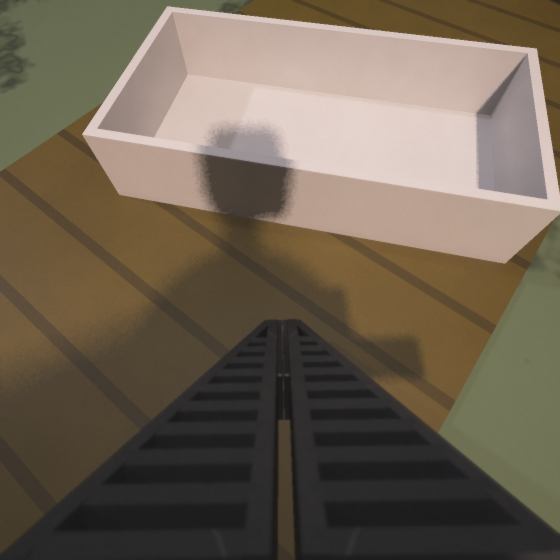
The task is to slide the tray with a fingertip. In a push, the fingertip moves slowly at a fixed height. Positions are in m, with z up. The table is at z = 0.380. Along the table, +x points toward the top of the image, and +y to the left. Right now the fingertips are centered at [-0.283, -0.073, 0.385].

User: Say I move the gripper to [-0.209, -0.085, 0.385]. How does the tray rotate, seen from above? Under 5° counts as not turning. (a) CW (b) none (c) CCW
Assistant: b
